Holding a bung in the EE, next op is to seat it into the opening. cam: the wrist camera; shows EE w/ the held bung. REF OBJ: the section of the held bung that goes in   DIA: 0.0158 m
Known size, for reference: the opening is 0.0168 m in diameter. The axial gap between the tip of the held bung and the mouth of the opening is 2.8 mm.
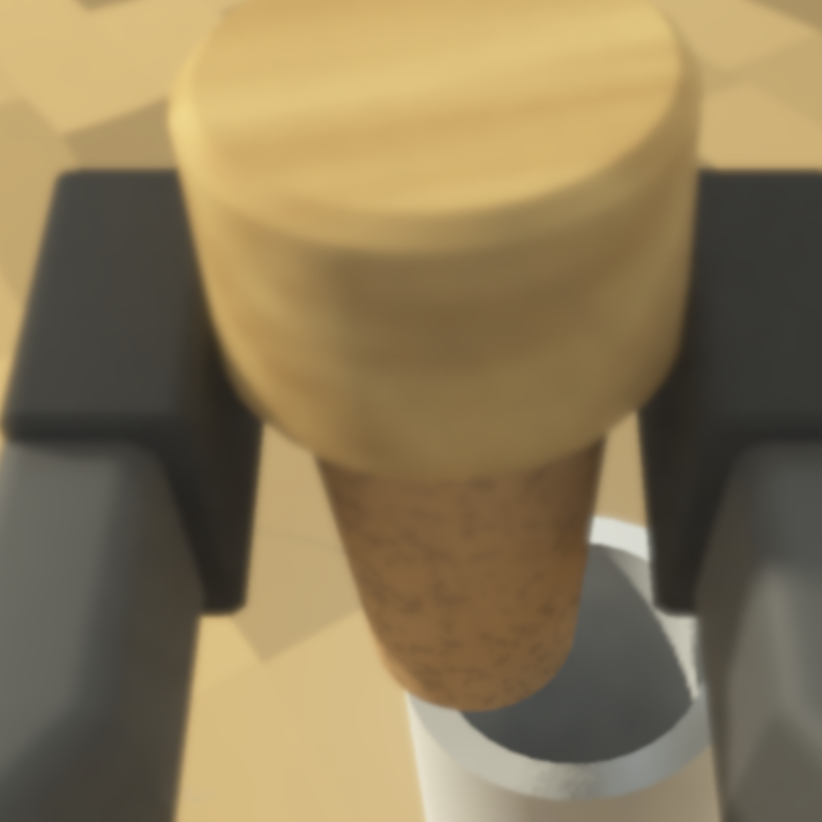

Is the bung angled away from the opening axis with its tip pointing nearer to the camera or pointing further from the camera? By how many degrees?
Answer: 2° further
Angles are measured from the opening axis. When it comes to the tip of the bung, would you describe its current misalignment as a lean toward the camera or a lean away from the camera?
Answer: Away
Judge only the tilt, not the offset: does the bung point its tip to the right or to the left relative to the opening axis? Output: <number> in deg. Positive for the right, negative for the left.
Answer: -1
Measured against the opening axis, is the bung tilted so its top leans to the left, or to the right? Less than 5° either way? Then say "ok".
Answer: ok
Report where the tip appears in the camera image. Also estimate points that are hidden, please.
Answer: (473, 622)
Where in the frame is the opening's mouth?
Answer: (571, 644)
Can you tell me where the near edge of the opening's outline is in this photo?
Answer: (582, 764)
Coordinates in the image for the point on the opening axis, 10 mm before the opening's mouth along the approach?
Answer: (568, 539)
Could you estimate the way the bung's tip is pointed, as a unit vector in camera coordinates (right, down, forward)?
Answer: [0.05, 0.73, 0.69]
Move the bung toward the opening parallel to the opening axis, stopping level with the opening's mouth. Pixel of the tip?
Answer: (476, 649)
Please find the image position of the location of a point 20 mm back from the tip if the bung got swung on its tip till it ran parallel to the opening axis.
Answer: (448, 383)
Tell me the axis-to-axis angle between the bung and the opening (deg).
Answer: 3
